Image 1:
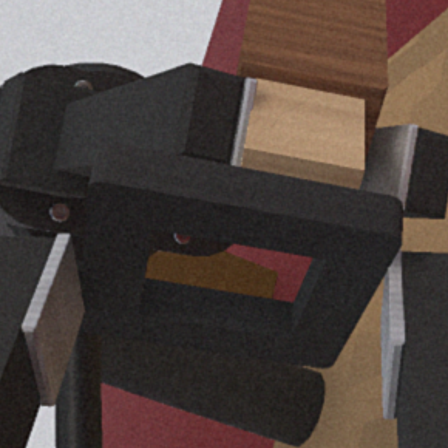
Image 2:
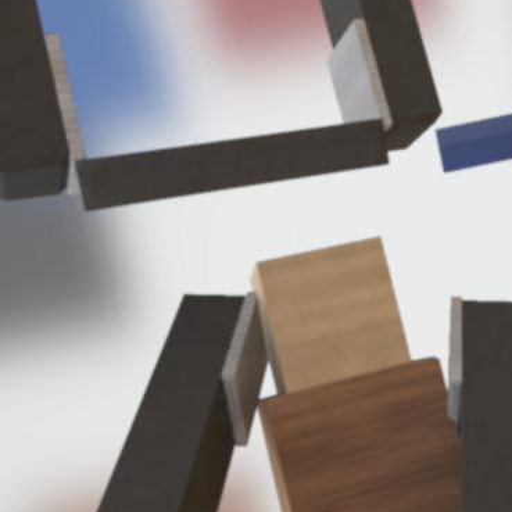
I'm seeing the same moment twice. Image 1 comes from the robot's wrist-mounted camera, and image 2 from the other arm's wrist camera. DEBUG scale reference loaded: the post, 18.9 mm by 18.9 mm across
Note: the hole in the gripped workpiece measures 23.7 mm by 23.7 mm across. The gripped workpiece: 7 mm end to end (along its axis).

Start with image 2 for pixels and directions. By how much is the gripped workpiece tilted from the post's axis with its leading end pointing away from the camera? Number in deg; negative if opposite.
13.0
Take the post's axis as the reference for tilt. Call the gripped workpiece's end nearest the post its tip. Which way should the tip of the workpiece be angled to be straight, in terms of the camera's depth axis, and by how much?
Toward the camera, 13.0°
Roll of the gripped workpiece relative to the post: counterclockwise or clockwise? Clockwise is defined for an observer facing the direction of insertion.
Clockwise
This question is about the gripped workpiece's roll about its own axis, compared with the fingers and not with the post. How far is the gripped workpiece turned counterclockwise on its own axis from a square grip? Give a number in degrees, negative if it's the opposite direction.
-12.7
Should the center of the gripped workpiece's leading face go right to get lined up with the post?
Yes
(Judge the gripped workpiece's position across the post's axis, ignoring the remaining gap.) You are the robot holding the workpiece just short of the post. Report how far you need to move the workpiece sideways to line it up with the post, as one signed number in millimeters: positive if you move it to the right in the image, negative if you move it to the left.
+8.6 mm
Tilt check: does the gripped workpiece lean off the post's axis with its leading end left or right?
Left
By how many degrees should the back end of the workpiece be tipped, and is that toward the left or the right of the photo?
3.2°, toward the left.
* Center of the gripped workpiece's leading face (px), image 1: (232, 250)
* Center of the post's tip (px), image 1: (293, 204)
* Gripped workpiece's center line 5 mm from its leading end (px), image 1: (228, 279)
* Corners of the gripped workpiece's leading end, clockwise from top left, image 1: (98, 138), (406, 197), (332, 335), (86, 295)
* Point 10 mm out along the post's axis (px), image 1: (290, 247)
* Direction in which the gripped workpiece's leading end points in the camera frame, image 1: [0.04, -0.81, 0.58]
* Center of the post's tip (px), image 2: (312, 258)
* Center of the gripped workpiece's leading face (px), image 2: (238, 187)
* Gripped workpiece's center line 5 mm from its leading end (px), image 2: (232, 156)
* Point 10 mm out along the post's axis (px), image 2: (297, 197)
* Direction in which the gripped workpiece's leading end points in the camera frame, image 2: [0.15, 0.98, 0.12]
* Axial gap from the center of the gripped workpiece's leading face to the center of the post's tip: 13.4 mm
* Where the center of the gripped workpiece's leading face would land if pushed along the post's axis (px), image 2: (257, 270)
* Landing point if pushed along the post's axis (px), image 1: (241, 193)
